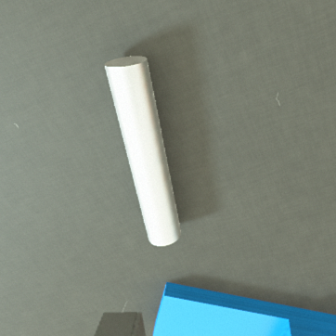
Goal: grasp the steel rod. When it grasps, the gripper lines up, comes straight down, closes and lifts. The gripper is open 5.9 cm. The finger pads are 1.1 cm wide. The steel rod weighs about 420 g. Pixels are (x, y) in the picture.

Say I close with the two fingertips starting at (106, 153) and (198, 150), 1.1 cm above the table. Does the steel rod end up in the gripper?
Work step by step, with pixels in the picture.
Way in: clear.
The fingers overlap it by 1.3 cm from their tips.
Width at the pads: 2.3 cm
Once gripped, the pads press on it head-on.
Weight: about 420 g
Center of mass: (147, 159), 0.5 cm horizontally from the middle of where it's gripped
The pads can hold that.
Answer: Yes
